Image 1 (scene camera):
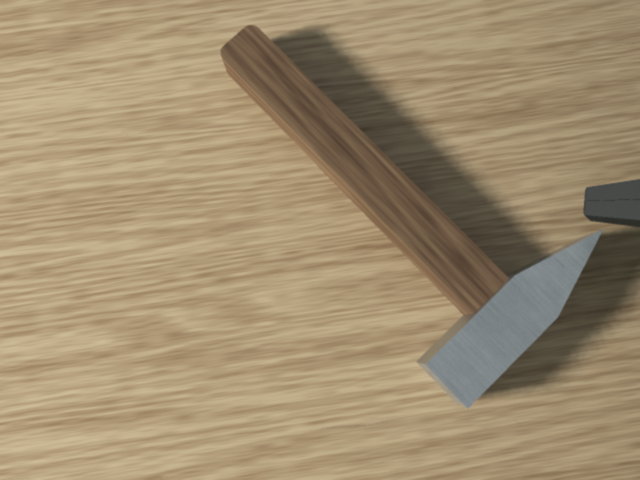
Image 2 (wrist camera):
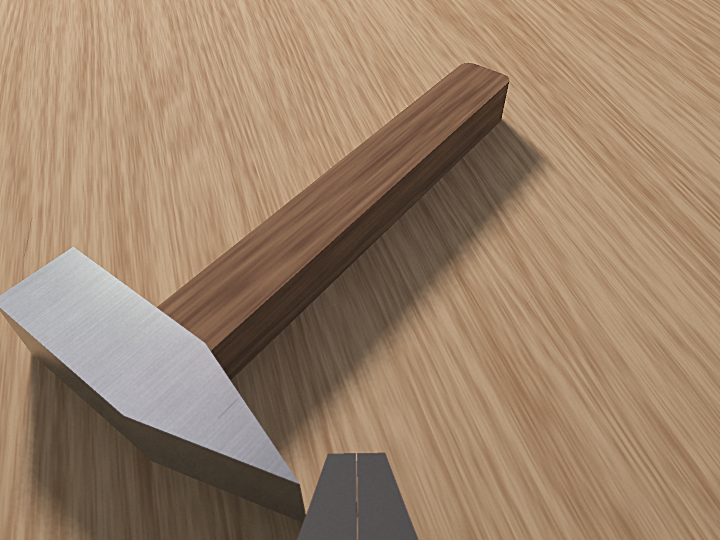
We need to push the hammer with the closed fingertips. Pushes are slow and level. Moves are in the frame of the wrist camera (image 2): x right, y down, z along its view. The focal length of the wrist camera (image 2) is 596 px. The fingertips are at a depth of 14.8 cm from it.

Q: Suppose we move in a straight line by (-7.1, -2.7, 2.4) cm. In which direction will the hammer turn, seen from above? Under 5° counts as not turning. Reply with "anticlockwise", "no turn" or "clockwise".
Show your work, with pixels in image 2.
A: The push goes from (356, 474) to (110, 353).
In image 2, it goes mostly left.
The center of mass is at (168, 347). Projected to the push's height, it's at (163, 336).
The push's line passes below the center of mass.
Pushing left, below the center of mass, turns it clockwise.
Answer: clockwise
